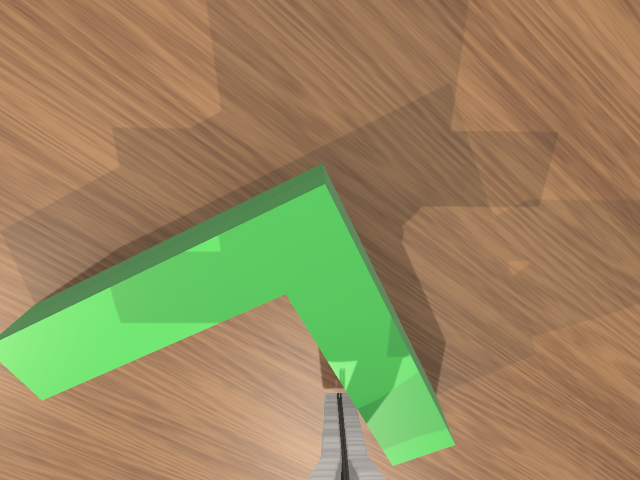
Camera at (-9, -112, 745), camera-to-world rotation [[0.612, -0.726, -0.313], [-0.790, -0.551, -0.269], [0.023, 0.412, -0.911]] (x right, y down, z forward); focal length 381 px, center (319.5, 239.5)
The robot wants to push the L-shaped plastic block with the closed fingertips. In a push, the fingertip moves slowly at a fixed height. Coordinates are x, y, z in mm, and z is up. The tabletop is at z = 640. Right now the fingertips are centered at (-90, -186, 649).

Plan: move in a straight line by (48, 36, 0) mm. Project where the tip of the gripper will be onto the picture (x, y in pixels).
(346, 257)

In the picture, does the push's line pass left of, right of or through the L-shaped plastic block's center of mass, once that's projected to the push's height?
Right of it

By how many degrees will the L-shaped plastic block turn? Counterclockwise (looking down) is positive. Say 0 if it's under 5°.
36
